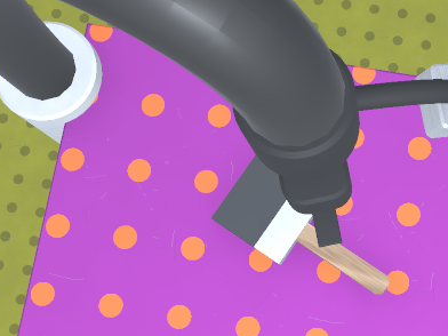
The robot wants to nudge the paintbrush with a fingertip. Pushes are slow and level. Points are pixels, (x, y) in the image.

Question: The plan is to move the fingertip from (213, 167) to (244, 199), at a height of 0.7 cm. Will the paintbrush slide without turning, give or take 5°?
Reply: Yes.
